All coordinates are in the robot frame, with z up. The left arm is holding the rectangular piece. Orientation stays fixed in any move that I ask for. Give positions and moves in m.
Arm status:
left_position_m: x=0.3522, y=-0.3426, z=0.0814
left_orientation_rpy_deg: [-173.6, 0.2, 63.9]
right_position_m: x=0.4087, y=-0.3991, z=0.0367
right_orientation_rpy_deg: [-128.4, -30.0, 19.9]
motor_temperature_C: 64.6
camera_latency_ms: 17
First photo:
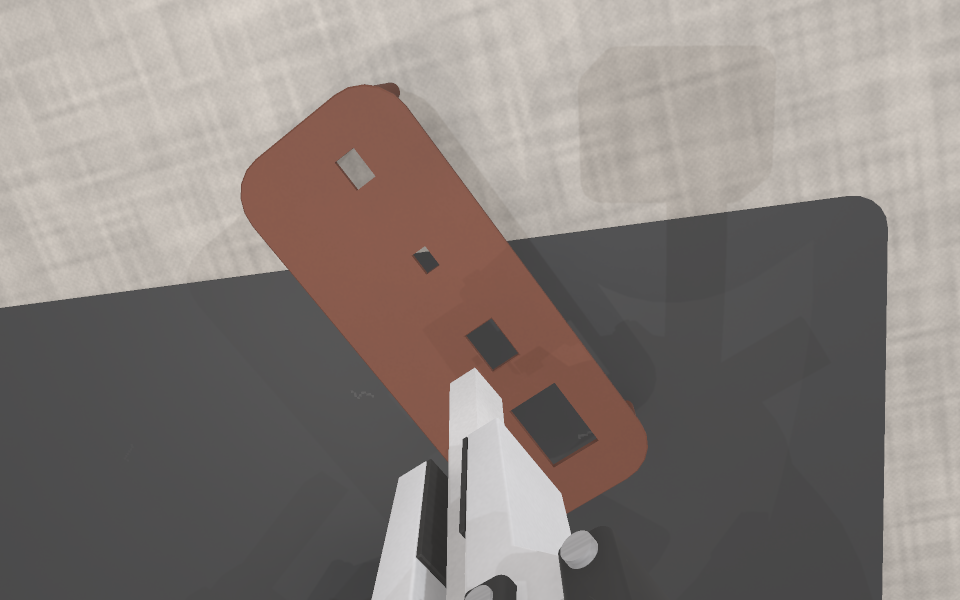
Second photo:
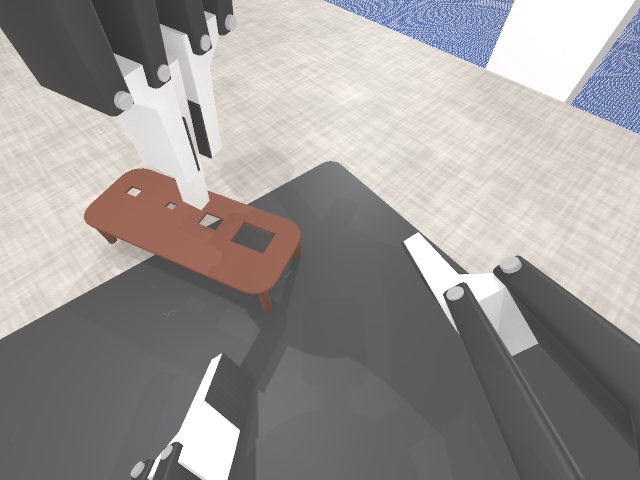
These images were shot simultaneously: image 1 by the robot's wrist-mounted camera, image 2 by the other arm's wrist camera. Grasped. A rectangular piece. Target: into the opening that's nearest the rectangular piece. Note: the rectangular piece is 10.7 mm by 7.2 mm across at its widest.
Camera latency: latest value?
17 ms
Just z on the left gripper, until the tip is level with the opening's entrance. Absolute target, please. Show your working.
Now at x=0.3522, y=-0.3426, z=0.0814
Move by x=0.0000, y=0.0000, z=-0.0217
x: 0.3522 + 0.0000 = 0.3522
y: -0.3426 + 0.0000 = -0.3426
z: 0.0814 - 0.0217 = 0.0597
So: x=0.3522, y=-0.3426, z=0.0597
